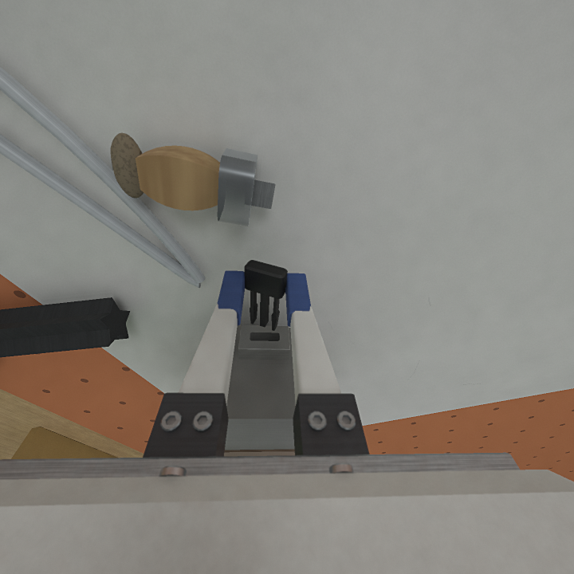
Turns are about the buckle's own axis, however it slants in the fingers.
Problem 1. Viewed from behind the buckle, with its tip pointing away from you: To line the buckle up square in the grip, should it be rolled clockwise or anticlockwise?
anticlockwise
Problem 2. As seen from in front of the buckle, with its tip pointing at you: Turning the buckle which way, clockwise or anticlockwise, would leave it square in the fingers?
clockwise
